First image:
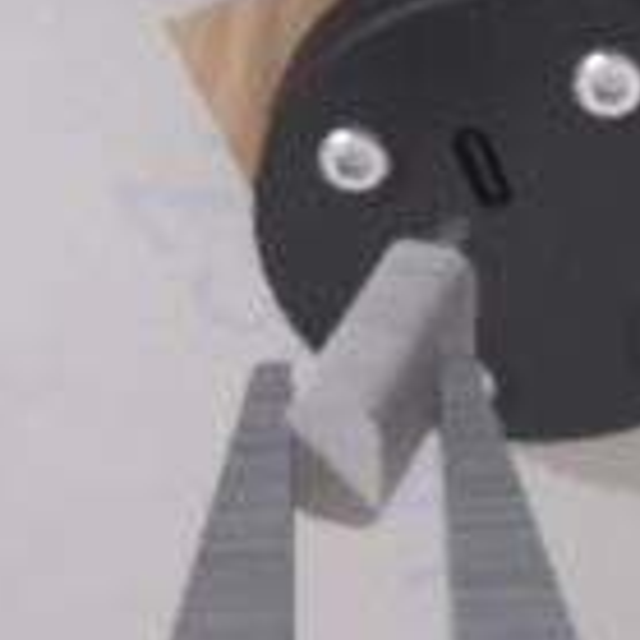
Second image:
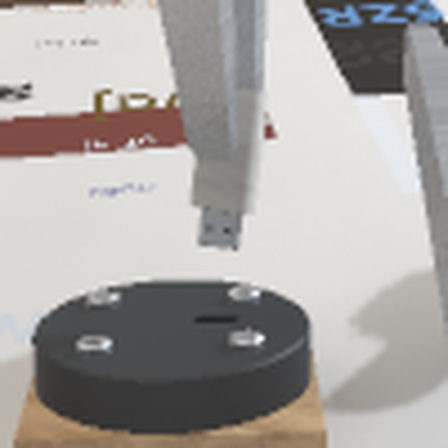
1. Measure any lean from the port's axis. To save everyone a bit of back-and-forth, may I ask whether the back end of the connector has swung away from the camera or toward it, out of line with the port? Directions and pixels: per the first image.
Toward

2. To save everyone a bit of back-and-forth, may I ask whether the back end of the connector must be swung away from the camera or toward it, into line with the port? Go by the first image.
Away

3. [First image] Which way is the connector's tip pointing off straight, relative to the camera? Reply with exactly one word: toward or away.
away

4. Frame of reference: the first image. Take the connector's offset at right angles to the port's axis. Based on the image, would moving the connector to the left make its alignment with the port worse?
Yes

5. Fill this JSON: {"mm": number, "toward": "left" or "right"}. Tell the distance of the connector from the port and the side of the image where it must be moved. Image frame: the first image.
{"mm": 1.4, "toward": "right"}

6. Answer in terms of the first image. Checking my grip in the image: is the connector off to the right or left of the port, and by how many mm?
Left, 1.4 mm

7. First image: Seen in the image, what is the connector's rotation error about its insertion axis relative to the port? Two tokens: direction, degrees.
clockwise 21

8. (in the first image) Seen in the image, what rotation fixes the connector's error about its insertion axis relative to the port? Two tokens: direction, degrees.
anticlockwise 21

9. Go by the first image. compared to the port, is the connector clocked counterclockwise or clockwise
clockwise

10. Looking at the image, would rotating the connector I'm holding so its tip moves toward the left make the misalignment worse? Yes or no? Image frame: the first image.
No
